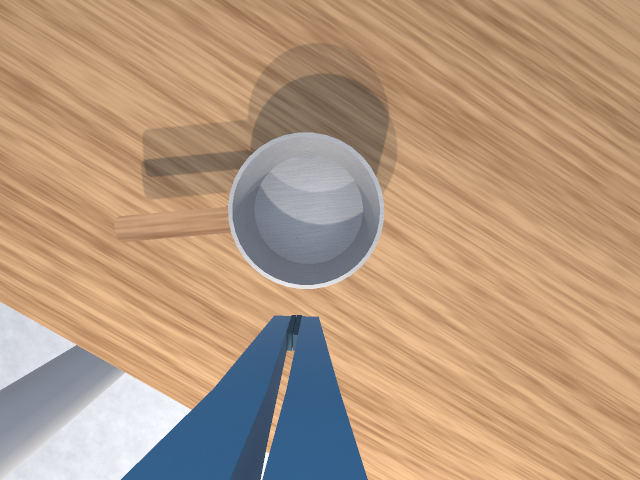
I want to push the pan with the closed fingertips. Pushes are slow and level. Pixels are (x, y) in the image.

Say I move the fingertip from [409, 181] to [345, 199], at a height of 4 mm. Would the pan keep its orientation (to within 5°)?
Yes.
